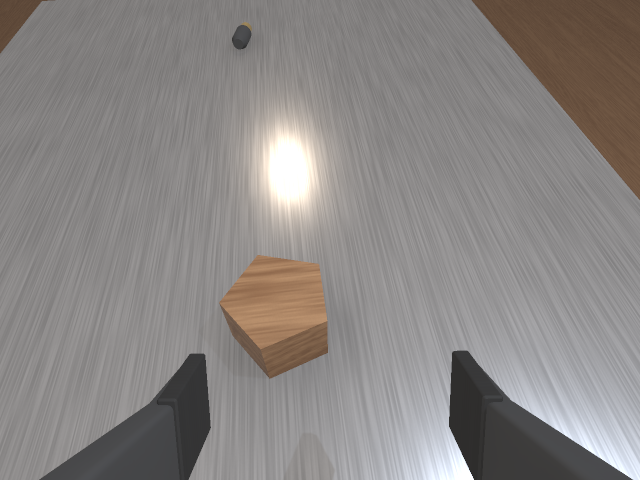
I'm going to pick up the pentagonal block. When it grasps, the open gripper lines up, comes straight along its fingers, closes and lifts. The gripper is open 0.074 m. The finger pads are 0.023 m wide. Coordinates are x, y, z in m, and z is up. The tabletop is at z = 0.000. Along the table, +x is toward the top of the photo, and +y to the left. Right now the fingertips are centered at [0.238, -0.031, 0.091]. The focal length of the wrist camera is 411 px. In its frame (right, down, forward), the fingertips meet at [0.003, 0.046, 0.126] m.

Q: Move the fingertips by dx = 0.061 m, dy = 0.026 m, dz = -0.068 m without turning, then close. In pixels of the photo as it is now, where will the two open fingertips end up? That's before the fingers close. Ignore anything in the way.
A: [208, 320] and [348, 318]

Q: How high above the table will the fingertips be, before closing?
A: 0.023 m

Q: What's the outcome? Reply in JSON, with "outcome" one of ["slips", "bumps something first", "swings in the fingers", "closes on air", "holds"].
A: {"outcome": "holds"}

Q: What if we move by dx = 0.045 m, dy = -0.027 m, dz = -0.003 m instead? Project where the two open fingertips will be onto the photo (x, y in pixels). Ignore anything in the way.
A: [300, 275] and [495, 272]

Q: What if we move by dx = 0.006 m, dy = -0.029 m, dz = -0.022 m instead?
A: [307, 395] and [516, 393]

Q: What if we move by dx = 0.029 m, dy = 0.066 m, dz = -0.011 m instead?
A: [52, 325] and [249, 323]

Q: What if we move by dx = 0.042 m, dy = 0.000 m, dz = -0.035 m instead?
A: [244, 323] and [413, 321]

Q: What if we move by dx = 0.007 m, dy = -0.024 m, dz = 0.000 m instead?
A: [288, 369] and [523, 366]

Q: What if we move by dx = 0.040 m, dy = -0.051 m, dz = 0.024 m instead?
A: [369, 240] and [601, 237]

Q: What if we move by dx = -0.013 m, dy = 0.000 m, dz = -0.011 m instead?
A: [209, 447] and [451, 445]
